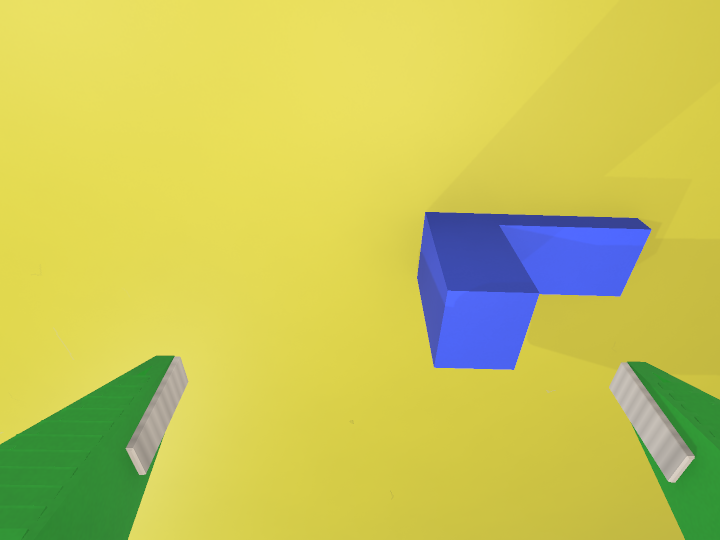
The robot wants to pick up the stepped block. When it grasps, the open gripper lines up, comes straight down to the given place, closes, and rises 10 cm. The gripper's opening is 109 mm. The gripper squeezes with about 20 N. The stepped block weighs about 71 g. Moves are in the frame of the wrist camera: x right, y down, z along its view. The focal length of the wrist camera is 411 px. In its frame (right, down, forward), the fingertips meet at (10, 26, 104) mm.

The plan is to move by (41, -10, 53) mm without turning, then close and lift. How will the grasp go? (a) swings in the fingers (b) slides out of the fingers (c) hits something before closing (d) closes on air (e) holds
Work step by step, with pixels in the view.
Open fingertips: (351, 309) and (636, 312)
Their height above the table: 38 mm
Way in: clear.
The fingers overlap it by 19 mm from their tips.
Width at the pads: 28 mm
Once gripped, the pads press on it head-on.
Weight: about 71 g
Center of mass: (494, 275), 15 mm horizontally from the middle of where it's gripped
The pads can hold that.
Answer: e

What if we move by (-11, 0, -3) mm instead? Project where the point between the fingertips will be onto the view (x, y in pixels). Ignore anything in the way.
(356, 374)

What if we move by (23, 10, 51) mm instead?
(446, 363)
